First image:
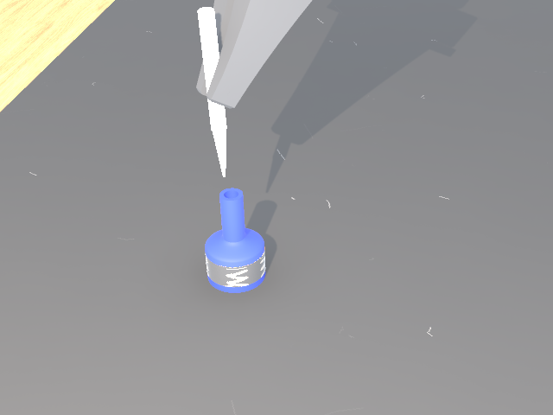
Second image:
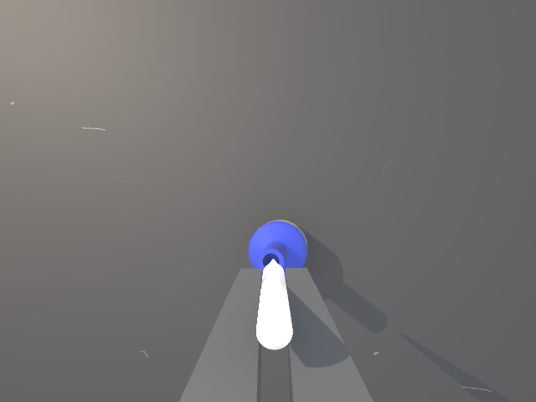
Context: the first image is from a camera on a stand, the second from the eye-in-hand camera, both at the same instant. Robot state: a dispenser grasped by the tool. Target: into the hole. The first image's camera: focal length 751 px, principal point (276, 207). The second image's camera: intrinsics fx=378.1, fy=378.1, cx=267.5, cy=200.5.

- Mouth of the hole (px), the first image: (231, 194)
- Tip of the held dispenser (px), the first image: (224, 176)
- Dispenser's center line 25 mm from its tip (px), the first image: (219, 132)
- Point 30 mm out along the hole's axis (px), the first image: (227, 144)
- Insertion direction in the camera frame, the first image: [0.02, 0.84, 0.55]
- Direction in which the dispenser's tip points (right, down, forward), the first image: [0.07, 0.88, 0.46]
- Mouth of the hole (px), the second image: (271, 261)
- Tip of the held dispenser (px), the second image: (273, 260)
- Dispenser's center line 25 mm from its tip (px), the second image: (273, 272)
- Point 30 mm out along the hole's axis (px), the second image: (262, 275)
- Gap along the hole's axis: 10.3 mm
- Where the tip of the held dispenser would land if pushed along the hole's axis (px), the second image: (275, 256)
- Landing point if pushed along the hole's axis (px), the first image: (225, 193)
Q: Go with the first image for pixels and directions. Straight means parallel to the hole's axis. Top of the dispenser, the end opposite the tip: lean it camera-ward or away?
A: Camera-ward
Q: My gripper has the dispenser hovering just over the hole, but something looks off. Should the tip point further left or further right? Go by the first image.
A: Further left.
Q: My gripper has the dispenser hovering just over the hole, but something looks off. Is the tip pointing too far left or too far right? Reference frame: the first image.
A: Too far right.
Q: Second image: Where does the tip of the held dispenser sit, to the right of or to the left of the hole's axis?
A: Right
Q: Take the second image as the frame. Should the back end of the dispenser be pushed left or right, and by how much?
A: Left, 6°
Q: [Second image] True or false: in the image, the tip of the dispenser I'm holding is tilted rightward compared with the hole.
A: False
